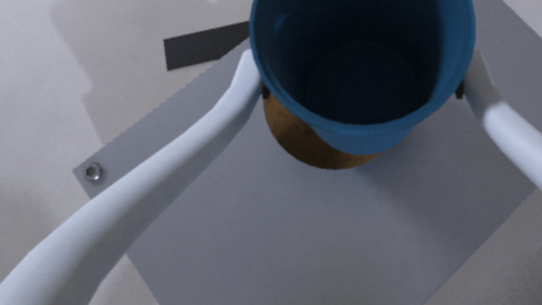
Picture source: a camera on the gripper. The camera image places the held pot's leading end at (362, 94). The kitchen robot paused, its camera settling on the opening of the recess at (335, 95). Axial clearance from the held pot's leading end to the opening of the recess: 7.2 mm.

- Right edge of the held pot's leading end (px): (421, 94)
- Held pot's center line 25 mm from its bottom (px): (362, 76)
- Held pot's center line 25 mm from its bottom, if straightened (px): (365, 75)
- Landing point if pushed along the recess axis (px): (361, 99)
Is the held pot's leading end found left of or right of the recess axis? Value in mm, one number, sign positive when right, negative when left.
9.6
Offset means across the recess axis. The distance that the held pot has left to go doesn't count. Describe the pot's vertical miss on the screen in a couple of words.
Too far down
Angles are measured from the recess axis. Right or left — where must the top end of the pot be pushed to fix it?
It must be pushed to the right.
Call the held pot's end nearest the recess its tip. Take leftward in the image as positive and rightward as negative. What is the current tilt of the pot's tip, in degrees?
-1.9°
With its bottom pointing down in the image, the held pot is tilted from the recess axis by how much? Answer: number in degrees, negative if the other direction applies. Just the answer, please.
-0.3
